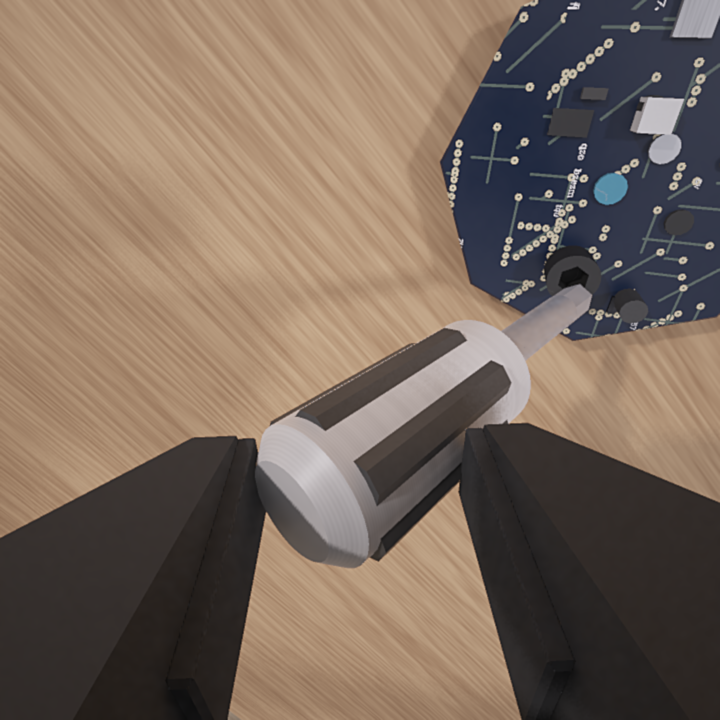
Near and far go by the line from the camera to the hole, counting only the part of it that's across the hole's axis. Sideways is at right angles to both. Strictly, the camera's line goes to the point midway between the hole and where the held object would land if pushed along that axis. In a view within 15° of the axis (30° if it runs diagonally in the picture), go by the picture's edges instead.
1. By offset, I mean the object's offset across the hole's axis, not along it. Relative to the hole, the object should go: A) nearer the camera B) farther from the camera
B
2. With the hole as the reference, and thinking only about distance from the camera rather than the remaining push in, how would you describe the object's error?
Closer to the camera than the target
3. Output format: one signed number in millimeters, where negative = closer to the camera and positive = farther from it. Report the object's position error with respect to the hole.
-3.1
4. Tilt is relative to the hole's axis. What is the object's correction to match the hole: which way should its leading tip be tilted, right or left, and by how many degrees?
Left, 23.8 degrees
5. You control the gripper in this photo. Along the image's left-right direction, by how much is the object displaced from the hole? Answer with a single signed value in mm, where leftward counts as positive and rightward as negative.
+0.6 mm
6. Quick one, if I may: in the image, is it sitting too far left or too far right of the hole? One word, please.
left
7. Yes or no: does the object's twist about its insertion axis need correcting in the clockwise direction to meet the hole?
Yes
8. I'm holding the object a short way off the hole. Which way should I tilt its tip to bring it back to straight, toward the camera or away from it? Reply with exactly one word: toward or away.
toward
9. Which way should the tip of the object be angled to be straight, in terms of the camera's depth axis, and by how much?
Toward the camera, 15.3°
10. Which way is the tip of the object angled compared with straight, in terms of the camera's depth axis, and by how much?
Away from the camera, 15.3°
